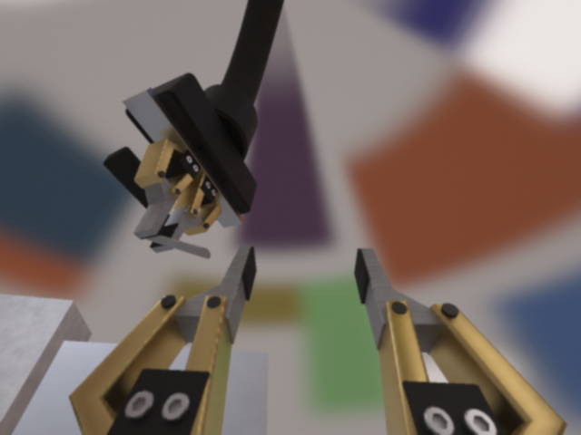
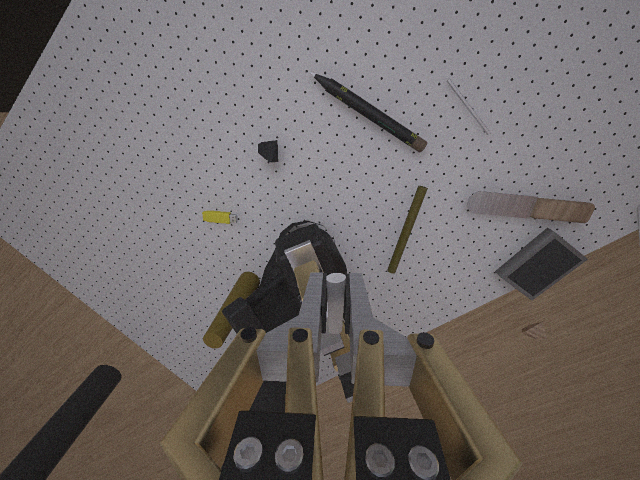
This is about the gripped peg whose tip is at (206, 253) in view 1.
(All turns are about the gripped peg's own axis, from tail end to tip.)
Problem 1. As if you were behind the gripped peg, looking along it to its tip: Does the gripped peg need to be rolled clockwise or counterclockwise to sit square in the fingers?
Clockwise
